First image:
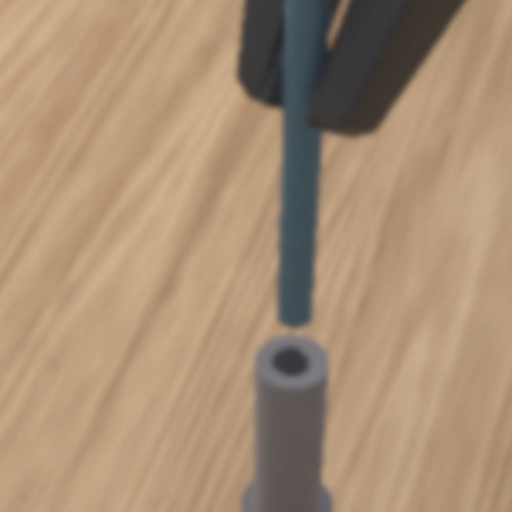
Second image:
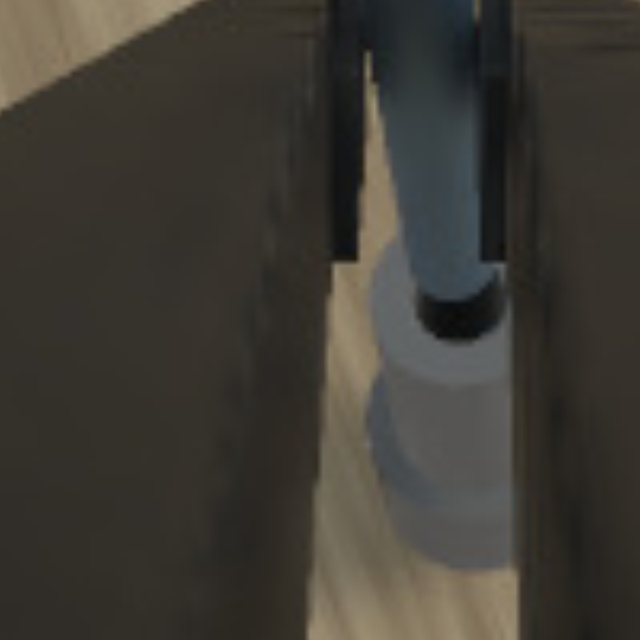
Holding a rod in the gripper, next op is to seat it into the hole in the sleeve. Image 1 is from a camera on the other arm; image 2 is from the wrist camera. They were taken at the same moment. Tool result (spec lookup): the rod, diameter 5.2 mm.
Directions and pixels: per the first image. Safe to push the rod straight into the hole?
Yes. It's lined up and straight, so push it straight in.
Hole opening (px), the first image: [292, 361]
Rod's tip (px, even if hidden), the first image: [294, 318]
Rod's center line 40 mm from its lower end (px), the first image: [304, 80]
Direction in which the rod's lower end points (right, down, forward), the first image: [-0.03, 0.64, 0.77]
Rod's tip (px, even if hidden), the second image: [452, 260]
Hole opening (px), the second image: [458, 298]
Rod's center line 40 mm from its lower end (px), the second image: [419, 30]
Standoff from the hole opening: 9 mm
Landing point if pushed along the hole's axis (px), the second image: [456, 298]
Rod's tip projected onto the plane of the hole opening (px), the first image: [292, 361]
